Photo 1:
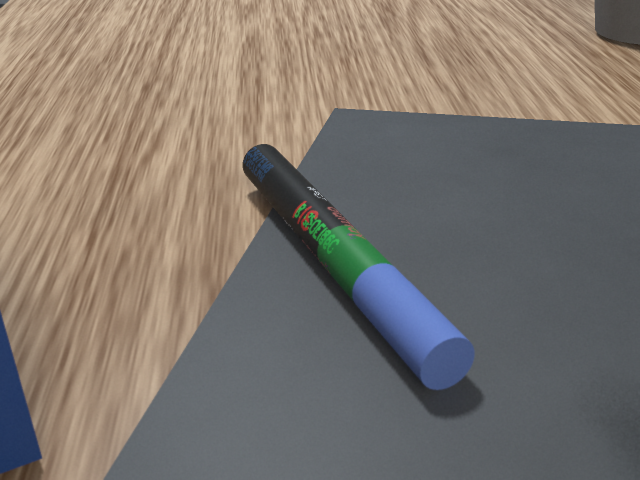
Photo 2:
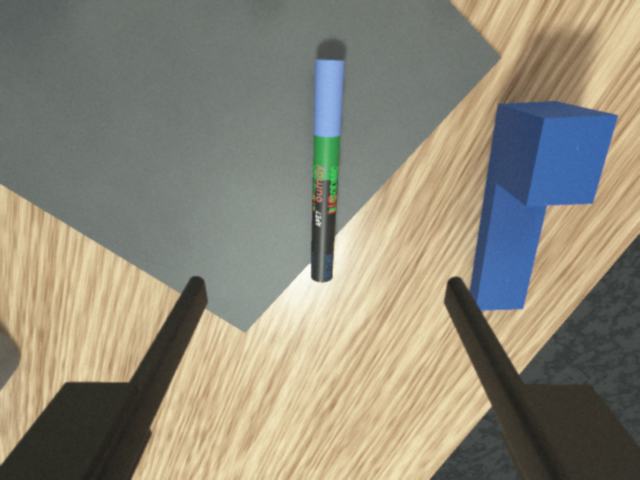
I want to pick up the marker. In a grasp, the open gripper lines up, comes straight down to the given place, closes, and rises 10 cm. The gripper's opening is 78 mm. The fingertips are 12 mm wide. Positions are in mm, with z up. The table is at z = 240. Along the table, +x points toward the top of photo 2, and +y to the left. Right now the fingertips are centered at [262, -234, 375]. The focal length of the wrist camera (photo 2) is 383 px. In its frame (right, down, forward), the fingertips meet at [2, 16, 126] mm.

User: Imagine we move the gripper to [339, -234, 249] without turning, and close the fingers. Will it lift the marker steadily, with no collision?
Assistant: No.

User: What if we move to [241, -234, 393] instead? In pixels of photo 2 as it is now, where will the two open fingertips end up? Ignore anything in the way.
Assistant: [201, 377] and [449, 378]
